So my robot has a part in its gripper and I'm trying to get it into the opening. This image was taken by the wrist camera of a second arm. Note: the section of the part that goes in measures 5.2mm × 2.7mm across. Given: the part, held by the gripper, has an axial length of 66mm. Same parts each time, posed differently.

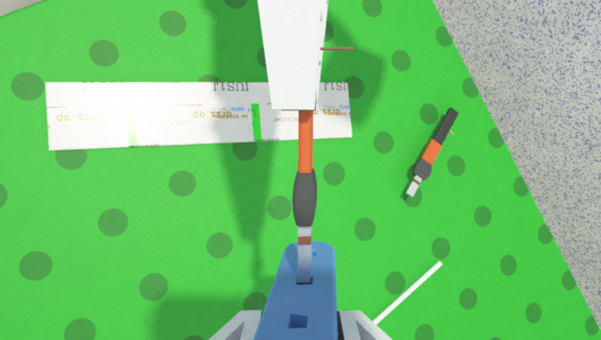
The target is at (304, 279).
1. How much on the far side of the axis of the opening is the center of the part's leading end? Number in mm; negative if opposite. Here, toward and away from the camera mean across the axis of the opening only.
0
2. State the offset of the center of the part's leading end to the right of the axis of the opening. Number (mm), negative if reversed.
0
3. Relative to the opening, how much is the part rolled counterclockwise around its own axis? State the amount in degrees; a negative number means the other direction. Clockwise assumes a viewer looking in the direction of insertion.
0
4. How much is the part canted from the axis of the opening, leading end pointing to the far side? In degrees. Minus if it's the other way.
0
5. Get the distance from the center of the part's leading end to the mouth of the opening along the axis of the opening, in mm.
0

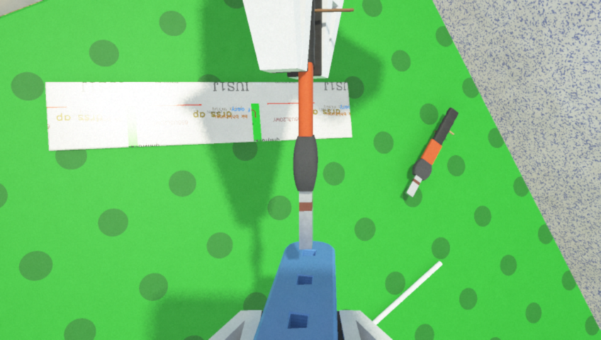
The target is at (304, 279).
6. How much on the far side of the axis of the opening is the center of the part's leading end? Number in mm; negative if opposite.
0
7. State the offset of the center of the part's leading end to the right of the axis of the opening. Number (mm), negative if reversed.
0
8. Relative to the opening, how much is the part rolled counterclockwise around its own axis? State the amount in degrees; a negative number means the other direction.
0
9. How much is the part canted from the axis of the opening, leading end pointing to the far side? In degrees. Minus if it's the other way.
0
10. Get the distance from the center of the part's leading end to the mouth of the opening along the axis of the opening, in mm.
8

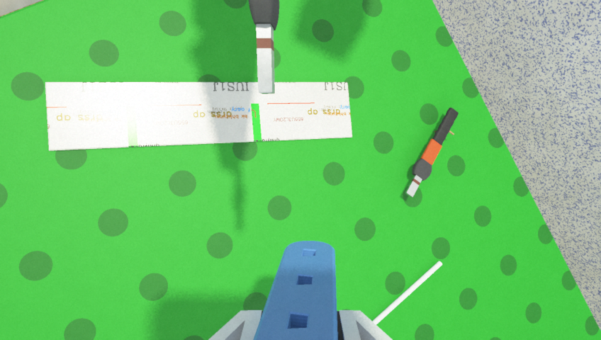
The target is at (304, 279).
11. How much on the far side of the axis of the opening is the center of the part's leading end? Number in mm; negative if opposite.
-3
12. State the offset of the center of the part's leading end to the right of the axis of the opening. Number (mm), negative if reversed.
-8
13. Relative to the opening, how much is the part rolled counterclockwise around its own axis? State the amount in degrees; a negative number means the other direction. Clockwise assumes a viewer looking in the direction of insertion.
0
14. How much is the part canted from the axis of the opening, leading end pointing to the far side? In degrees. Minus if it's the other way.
0
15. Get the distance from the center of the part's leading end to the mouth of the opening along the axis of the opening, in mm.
41
